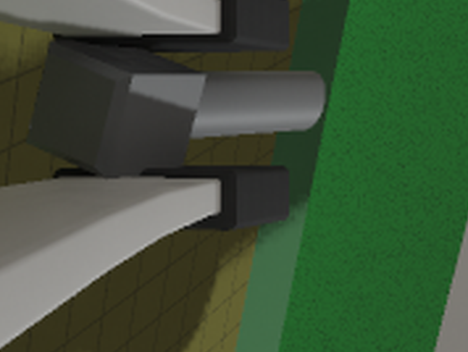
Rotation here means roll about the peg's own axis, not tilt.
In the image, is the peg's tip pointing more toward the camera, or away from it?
away

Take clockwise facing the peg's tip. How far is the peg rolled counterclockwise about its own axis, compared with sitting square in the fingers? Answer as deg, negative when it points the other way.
19
